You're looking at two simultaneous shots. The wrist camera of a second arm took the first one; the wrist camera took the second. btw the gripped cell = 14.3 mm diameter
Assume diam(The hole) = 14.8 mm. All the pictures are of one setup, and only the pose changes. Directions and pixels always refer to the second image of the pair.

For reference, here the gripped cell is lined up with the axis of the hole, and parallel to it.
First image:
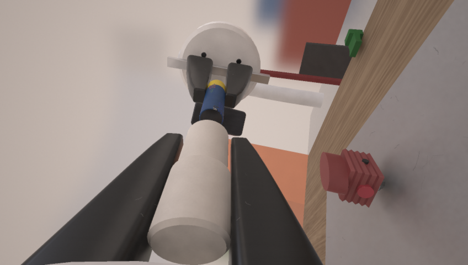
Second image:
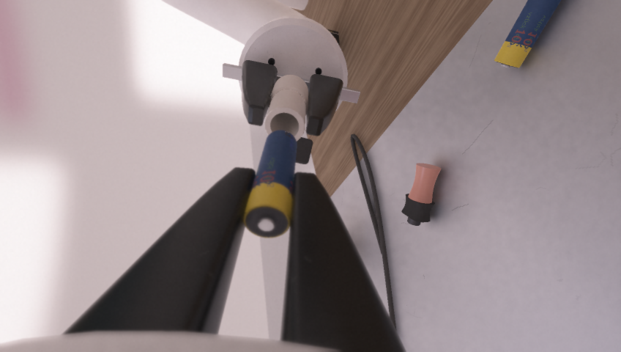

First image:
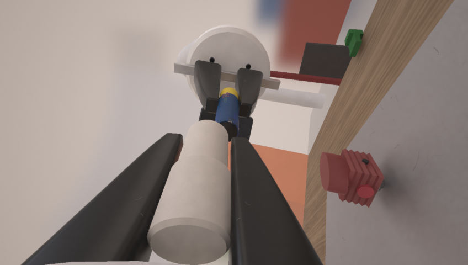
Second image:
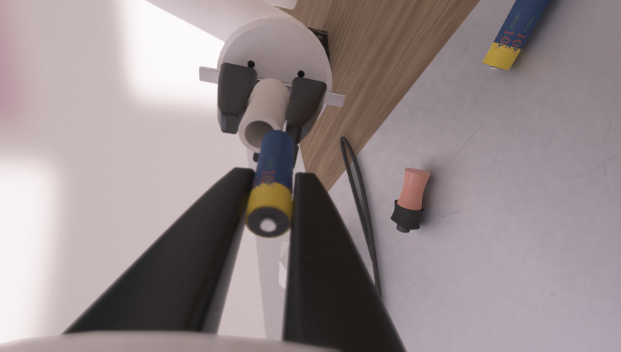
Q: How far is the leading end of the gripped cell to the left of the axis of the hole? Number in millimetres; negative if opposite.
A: -8.9
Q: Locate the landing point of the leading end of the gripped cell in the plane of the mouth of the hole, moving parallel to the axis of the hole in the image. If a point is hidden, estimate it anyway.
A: (279, 135)

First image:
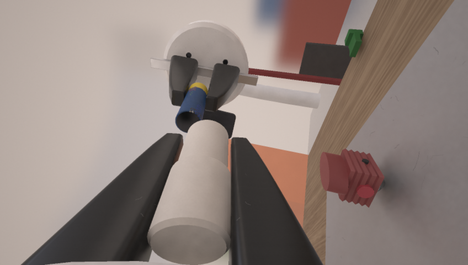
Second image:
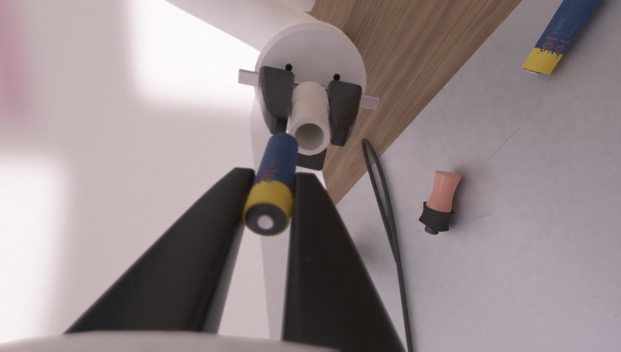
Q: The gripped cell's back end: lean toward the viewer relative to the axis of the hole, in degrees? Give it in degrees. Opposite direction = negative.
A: 3
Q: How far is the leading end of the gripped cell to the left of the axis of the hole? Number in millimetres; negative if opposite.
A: 12.0
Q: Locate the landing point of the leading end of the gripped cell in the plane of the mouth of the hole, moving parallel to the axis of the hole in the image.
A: (284, 135)

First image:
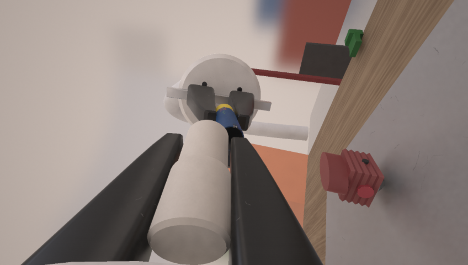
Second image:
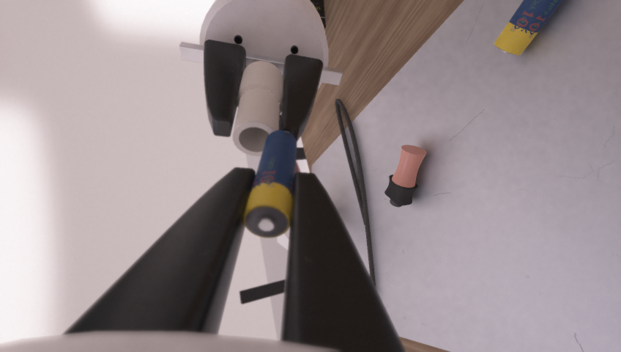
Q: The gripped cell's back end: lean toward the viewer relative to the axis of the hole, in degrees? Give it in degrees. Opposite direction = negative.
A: 12
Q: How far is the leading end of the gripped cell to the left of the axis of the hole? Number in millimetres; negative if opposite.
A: -11.9
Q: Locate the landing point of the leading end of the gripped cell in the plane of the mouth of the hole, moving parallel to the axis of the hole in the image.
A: (281, 140)
